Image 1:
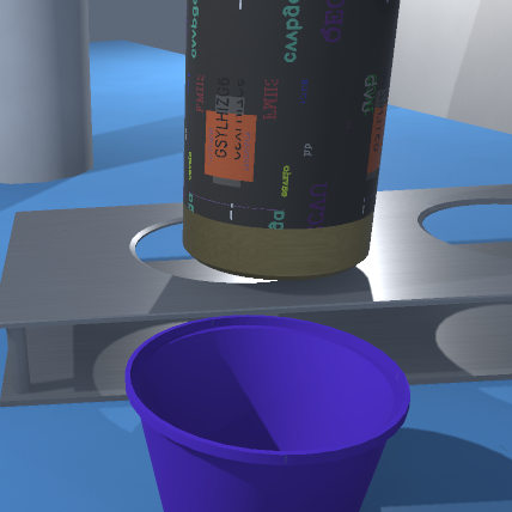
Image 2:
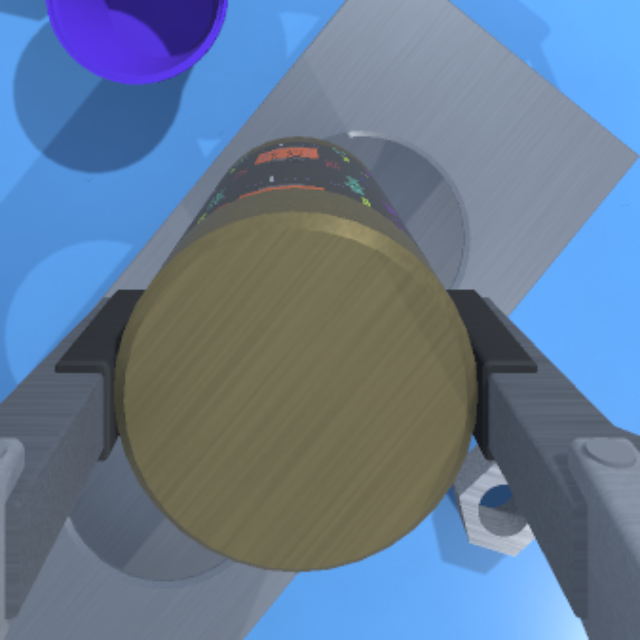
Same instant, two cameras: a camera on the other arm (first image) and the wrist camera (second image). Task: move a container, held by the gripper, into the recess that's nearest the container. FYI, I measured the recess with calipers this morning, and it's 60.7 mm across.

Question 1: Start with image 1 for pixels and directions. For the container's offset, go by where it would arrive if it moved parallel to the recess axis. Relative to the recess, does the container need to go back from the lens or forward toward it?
Back from the lens, 15.5 mm.
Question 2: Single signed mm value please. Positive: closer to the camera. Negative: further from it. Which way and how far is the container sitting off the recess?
15.5
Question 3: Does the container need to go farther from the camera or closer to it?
Farther from the camera, by 15.5 mm.
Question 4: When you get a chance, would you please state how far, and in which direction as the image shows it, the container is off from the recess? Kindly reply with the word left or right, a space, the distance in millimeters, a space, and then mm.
right 11.9 mm
